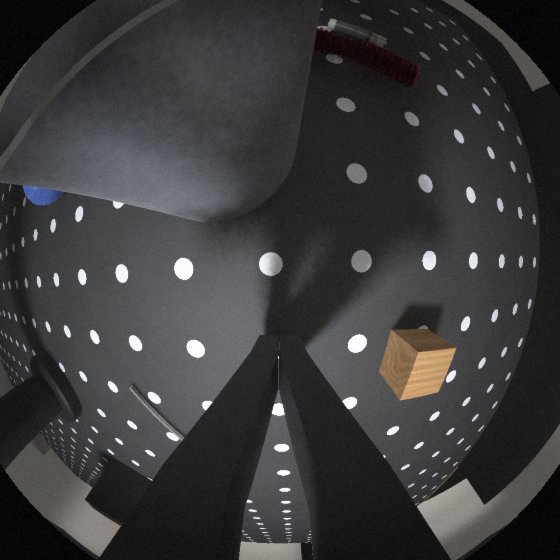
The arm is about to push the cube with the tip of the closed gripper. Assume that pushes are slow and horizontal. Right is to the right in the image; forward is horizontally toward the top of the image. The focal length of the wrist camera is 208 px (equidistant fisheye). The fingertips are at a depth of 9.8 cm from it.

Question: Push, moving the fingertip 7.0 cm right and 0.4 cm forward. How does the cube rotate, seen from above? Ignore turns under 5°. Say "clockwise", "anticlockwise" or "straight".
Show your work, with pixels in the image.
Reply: The push goes from [278, 353] to [406, 338].
In the image, it goes mostly right.
The center of mass is at [416, 361]. Projected to the push's height, it's at [411, 357].
The push's line passes above the center of mass.
Pushing right, above the center of mass, turns it clockwise.
Answer: clockwise

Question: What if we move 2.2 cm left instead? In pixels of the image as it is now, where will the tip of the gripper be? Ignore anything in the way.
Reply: [235, 352]

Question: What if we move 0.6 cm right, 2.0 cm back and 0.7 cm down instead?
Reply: [289, 377]
